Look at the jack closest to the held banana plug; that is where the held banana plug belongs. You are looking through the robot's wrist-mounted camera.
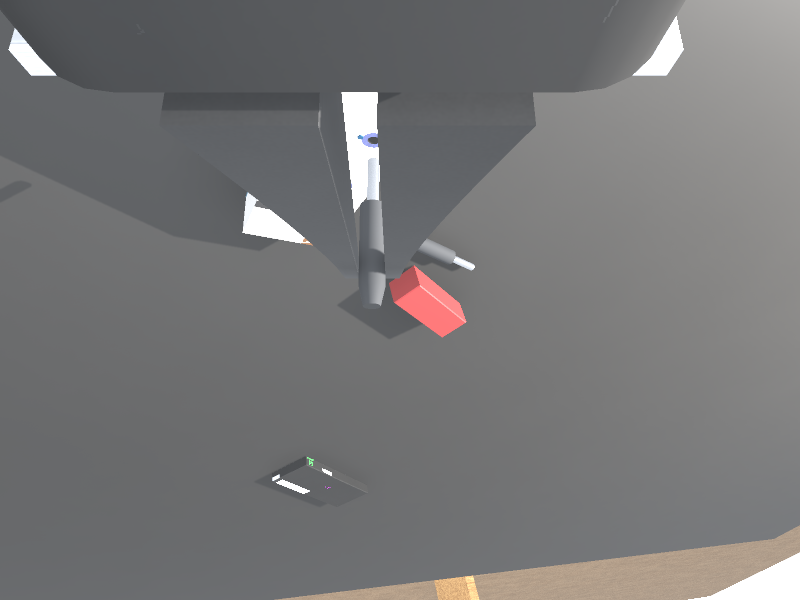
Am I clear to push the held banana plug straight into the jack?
Yes. It's lined up and straight, so slide it straight in.
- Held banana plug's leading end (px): (373, 159)
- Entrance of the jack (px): (373, 140)
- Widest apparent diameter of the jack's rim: 12 px
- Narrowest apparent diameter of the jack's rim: 8 px
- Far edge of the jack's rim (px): (373, 144)
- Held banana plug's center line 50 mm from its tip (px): (371, 296)
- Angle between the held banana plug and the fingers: 89.6°
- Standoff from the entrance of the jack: 8 mm
